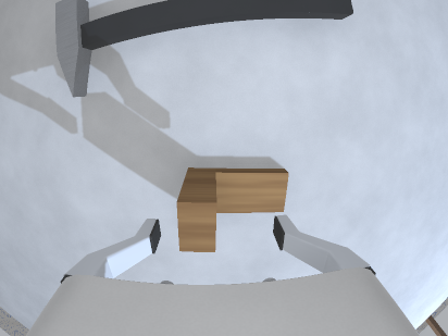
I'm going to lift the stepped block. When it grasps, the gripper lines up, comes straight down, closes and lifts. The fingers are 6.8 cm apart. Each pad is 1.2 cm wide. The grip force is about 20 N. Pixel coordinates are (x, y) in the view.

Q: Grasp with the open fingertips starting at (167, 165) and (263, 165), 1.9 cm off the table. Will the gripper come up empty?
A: Yes
